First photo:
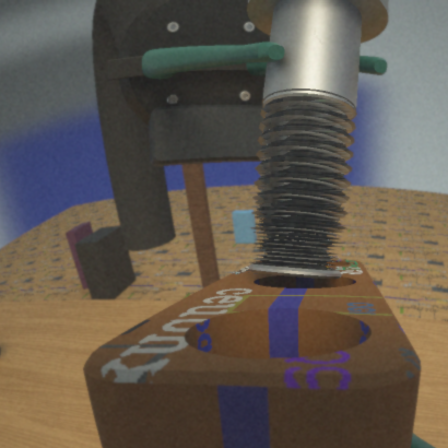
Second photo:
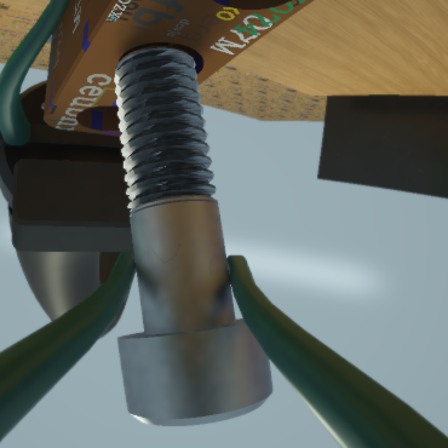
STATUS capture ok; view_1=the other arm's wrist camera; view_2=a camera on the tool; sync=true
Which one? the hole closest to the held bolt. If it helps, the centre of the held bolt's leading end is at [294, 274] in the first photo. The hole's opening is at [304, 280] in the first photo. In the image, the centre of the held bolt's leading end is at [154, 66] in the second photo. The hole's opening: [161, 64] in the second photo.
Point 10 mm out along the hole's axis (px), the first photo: [304, 232]
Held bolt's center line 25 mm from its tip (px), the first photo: [304, 157]
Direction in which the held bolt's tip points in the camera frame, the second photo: [-0.14, -0.98, 0.15]
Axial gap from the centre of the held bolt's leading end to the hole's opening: 1.2 mm
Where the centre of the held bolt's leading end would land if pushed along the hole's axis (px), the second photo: [154, 62]
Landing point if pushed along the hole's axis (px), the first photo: [294, 280]
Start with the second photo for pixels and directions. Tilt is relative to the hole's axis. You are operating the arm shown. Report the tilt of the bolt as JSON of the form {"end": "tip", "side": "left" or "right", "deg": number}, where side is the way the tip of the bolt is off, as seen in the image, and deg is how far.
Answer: {"end": "tip", "side": "left", "deg": 6.6}
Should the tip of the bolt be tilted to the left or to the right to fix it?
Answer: The tip should be tilted to the right.
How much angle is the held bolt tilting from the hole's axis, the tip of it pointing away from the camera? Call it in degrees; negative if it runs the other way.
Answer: 2.3
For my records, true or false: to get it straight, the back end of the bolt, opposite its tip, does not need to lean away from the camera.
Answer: False
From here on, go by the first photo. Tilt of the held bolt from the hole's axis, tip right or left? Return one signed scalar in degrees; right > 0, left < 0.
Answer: -5.4
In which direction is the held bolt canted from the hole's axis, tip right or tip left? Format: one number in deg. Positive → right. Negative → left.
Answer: -5.4
